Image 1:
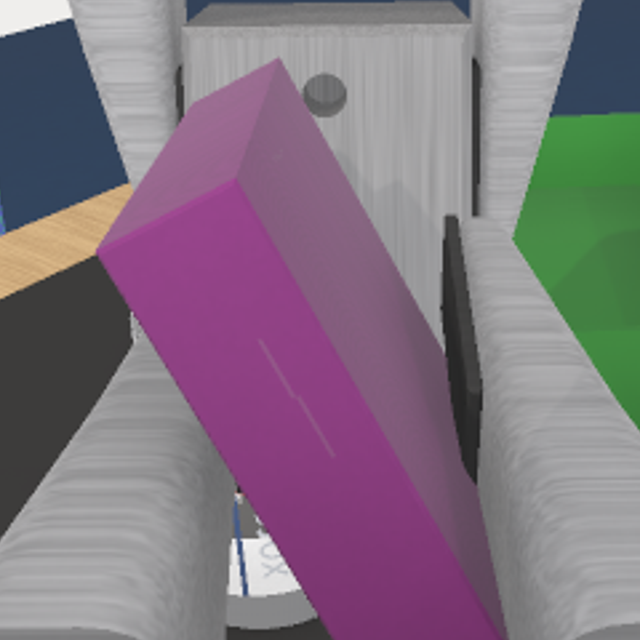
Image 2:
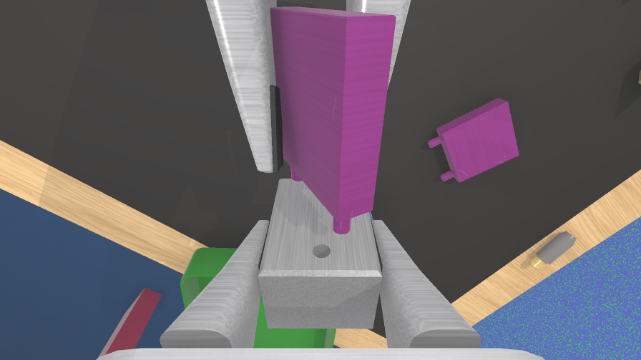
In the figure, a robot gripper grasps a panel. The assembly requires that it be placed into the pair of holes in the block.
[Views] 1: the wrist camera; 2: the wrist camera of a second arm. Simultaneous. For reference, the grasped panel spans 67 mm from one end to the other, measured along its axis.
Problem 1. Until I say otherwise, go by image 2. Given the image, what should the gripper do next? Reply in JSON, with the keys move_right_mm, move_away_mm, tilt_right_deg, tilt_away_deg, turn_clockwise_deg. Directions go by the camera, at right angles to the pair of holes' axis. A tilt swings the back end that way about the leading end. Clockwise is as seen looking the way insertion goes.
{"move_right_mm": 1.8, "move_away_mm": 1.8, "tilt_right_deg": 0, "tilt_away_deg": -1, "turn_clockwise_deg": 28}
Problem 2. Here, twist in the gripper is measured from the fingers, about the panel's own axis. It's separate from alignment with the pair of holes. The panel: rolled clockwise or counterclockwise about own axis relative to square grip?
Counterclockwise
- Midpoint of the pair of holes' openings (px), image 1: (326, 218)
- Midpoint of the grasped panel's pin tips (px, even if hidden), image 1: (337, 228)
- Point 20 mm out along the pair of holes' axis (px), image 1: (323, 262)
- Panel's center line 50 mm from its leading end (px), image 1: (332, 394)
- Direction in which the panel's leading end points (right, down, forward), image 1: [0.01, -0.20, 0.98]
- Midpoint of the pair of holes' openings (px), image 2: (321, 217)
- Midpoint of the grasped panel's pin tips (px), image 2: (317, 200)
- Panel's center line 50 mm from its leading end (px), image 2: (316, 74)
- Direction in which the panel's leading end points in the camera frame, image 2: [0.00, 0.84, 0.54]
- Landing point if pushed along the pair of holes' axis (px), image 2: (317, 219)
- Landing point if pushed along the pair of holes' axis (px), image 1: (338, 207)
